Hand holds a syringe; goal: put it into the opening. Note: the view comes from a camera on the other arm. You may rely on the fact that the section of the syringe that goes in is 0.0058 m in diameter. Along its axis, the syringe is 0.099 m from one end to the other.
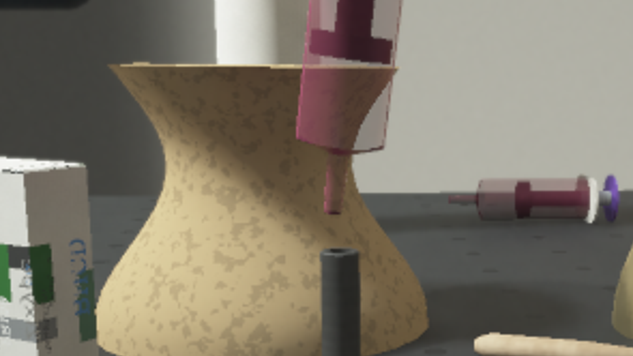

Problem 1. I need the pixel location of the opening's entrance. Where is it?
(339, 250)
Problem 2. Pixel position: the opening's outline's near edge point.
(339, 252)
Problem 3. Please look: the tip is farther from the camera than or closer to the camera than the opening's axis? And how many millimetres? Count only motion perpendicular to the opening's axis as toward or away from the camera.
Hard to tell from this view: somewhere between 27.0 mm farther and 40.0 mm farther. A closer look or another angle would help.
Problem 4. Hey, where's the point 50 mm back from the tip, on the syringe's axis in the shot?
(353, 24)
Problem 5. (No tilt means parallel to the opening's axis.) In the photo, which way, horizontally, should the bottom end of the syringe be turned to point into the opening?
Right
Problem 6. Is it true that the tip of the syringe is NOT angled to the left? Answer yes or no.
no
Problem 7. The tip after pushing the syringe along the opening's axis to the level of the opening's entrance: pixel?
(332, 231)
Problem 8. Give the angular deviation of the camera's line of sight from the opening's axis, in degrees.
80°
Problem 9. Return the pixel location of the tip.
(332, 212)
